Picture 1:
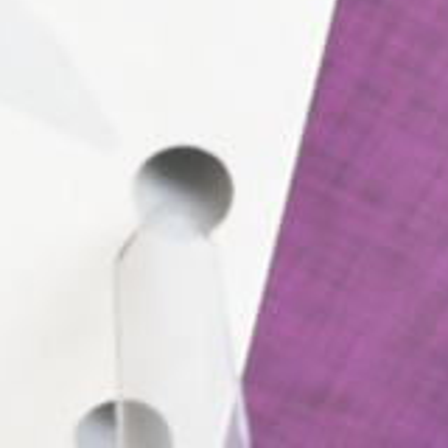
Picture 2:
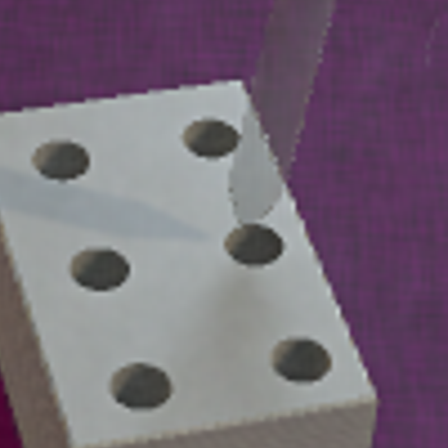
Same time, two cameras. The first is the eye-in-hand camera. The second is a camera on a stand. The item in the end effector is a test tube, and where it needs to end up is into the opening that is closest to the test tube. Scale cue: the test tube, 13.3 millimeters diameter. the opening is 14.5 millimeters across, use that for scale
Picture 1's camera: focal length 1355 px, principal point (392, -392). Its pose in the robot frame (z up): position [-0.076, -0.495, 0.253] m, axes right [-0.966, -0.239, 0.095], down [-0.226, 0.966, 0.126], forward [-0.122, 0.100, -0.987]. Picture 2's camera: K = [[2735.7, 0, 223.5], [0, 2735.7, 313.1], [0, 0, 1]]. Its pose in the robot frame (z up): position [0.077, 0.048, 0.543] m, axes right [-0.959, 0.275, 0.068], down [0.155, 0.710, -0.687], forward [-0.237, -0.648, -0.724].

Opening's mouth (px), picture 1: (182, 193)
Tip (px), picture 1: (161, 214)
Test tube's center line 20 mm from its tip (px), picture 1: (170, 311)
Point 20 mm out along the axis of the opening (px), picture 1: (172, 282)
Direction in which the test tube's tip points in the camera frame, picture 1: [-0.22, -0.14, 0.97]
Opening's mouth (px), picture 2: (254, 245)
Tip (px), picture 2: (245, 226)
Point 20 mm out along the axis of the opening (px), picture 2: (260, 185)
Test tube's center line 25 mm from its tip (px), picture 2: (266, 148)
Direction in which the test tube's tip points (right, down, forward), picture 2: [-0.18, 0.71, 0.68]
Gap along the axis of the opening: 6.5 mm
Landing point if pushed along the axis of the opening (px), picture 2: (243, 245)
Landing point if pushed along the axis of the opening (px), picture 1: (165, 188)
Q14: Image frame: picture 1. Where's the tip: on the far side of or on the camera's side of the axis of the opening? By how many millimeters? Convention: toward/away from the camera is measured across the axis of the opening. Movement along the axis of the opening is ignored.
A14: 0.7 mm to the camera's side
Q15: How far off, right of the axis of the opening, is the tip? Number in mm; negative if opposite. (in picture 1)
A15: -2.4
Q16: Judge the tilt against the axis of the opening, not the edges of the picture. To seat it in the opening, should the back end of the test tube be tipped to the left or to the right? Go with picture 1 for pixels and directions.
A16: left
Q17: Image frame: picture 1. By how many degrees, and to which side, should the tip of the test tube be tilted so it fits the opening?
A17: 7° to the right
